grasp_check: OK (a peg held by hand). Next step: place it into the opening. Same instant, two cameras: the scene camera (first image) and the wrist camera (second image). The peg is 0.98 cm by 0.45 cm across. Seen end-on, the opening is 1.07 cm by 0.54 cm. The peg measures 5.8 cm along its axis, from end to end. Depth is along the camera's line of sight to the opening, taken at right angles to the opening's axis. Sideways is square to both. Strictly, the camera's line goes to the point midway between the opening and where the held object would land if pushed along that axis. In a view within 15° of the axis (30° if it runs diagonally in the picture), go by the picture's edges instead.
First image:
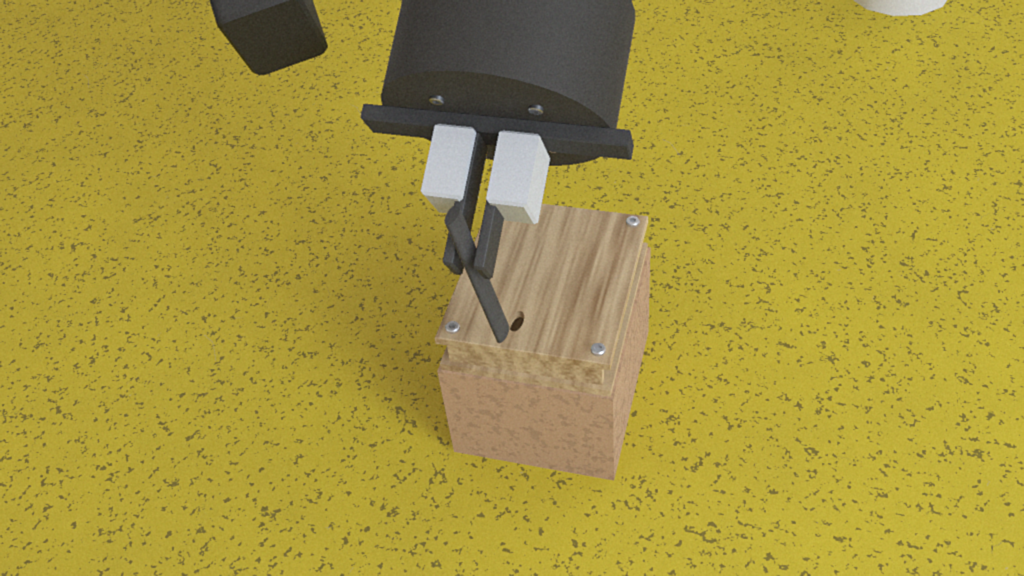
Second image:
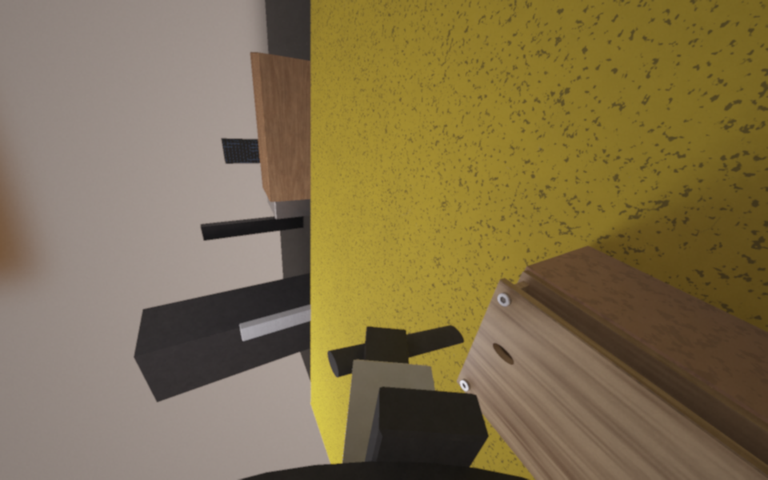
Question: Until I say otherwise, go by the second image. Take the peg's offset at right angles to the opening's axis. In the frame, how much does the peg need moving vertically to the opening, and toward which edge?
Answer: 14.7 mm, toward the bottom edge
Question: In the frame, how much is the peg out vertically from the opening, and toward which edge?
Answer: 14.7 mm, toward the top edge
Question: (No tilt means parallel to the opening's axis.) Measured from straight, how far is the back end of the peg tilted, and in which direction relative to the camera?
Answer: 10°, toward the camera
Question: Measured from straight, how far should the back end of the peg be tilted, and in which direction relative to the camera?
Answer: 10°, away from the camera
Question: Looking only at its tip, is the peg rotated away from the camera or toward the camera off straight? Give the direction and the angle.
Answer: Away from the camera, 10°
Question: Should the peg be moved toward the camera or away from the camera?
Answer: toward the camera
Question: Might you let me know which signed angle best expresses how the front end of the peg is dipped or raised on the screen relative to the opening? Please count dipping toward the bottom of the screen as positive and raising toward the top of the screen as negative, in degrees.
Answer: +6°
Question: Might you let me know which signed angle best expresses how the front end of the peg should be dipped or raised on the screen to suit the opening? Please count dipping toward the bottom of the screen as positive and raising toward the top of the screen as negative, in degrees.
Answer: -6°
